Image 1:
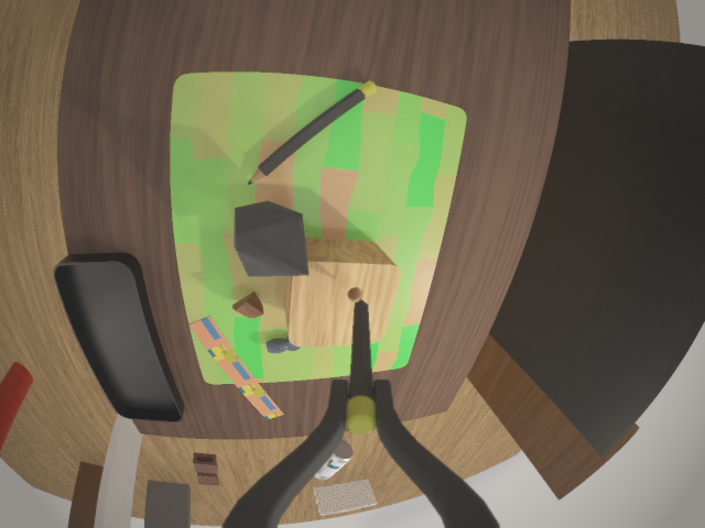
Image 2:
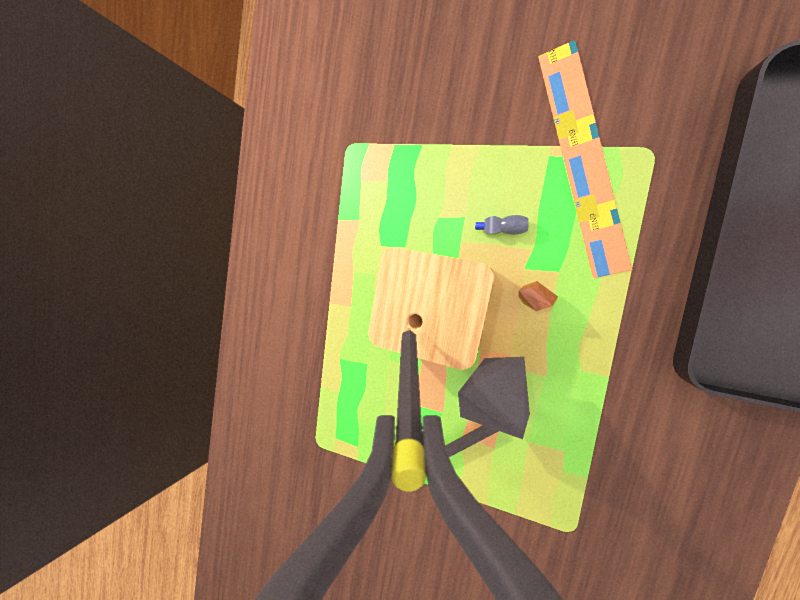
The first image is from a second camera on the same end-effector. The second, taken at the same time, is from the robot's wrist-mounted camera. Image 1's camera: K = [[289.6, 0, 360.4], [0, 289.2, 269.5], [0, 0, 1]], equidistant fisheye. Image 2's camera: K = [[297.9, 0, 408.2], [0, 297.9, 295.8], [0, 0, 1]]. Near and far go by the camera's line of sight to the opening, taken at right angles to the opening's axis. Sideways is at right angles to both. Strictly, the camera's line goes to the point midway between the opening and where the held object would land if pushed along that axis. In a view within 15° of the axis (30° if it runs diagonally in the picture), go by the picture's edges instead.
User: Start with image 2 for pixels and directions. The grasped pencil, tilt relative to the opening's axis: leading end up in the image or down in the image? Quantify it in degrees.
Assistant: 19° up
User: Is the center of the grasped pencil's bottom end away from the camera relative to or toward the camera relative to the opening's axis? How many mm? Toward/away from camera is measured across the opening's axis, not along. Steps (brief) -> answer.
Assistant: Image 2: leading end at [408, 328], opening at [415, 321]
Image 1: leading end at [360, 299], opening at [354, 294]
Let g be the gap along the axis, d the offset away from image 2's camera, and s the offset downward in image 2
s ≈ 2.2 mm
In image 2 it looks 6.2 mm out along the axis: 0.31 g + 0.95 d - 0.02 s = 6.2
In image 1 it looks 5.1 mm out along the axis: 0.59 g - 0.11 d - 0.8 s = 5.1
Solving: g = 12.1 mm, d = 2.6 mm
Answer: 2.6 mm away
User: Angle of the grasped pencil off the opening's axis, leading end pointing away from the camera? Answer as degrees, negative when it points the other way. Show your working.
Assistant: Leading end at [408, 328]
50 mm back along its center line: [408, 364]
If it were straight, that would be at [381, 344]
The difference has a component of 12.3 px toward the camera
At about 1.72 px/mm, that's 12.3 / 1.72 = 7.2 mm
Its tail end leans asin(7.2 / 50) = 8° that way, so its leading end points away from the camera
Answer: 8
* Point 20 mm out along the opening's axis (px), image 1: [362, 309]
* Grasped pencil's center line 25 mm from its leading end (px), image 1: [360, 313]
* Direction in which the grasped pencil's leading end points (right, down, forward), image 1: [0.00, -0.27, 0.96]
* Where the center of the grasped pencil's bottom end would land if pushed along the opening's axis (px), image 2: [413, 325]
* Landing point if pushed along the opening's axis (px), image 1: [356, 290]
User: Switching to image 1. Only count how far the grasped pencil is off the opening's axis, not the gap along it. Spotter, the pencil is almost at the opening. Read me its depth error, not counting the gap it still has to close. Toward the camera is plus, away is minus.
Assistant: +2.5 mm
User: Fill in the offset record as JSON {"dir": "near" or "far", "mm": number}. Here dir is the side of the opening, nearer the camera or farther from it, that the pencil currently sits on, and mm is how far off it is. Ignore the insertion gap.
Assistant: {"dir": "near", "mm": 2.5}
